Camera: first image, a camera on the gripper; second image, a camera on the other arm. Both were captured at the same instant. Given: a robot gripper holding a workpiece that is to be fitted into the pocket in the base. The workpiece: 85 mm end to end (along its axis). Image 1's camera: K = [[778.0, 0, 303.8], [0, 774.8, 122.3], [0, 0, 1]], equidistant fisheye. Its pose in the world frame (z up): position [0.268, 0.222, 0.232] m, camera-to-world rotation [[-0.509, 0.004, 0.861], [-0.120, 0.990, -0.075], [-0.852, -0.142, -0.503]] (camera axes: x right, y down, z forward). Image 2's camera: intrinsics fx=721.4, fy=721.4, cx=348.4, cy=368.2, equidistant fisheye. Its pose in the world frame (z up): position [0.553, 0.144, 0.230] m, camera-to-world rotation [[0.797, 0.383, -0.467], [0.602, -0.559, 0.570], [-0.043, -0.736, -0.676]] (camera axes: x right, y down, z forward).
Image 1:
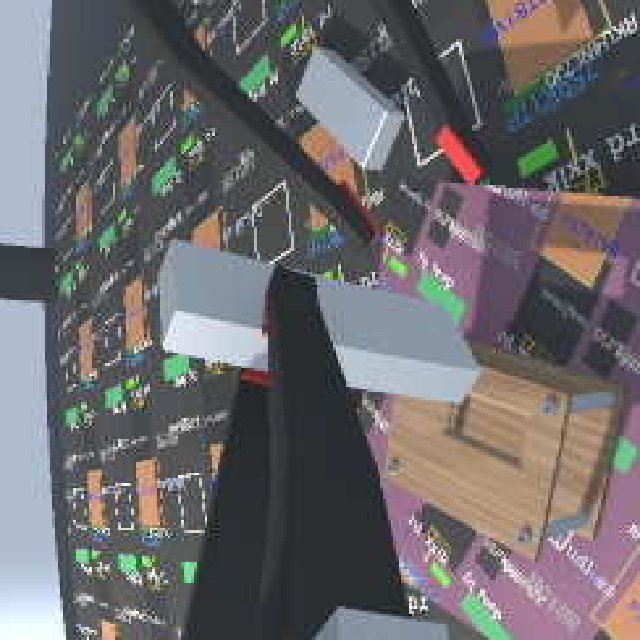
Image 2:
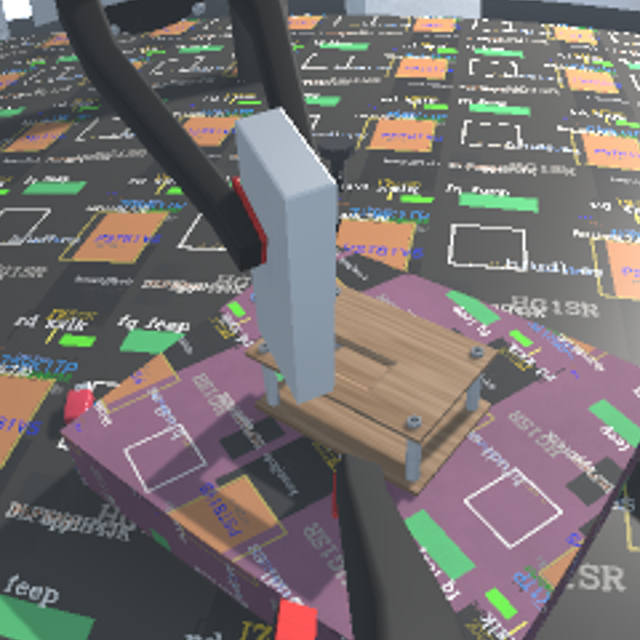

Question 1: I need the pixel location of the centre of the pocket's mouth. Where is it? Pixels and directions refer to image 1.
(483, 424)

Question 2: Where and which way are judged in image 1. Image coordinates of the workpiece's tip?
(453, 352)

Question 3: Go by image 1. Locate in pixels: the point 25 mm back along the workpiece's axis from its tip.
(378, 338)

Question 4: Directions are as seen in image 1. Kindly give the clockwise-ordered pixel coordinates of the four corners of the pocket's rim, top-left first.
(451, 389), (526, 418), (518, 461), (444, 428)

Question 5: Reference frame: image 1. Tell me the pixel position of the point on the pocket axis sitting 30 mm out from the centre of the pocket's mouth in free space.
(407, 434)

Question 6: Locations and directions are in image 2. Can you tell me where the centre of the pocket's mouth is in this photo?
(340, 356)

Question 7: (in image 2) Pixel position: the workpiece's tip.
(294, 359)

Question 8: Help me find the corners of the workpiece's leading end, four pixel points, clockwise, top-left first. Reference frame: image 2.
(260, 330), (291, 319), (331, 390), (298, 403)

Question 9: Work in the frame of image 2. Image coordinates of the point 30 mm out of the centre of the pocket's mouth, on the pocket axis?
(336, 287)

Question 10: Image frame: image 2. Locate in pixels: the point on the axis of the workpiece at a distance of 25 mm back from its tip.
(291, 311)

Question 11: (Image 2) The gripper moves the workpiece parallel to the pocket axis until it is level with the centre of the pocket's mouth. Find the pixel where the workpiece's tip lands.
(299, 396)

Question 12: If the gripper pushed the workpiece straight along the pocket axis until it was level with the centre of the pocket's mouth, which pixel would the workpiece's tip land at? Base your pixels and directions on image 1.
(493, 349)

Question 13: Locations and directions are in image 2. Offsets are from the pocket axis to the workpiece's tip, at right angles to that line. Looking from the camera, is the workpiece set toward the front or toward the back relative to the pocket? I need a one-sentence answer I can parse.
It is set toward the front.

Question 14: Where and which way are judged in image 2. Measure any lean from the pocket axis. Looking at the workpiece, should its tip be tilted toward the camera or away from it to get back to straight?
toward

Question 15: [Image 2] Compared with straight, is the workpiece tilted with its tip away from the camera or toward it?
It's tilted with its tip away from the camera.

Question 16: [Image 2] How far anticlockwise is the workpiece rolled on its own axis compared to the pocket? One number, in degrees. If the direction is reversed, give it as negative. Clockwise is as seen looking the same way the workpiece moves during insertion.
-27

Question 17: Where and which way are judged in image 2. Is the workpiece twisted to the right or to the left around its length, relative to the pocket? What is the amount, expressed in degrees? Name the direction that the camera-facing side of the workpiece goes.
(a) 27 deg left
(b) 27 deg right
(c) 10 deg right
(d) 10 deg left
a

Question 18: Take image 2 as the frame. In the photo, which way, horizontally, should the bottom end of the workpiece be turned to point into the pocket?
Right
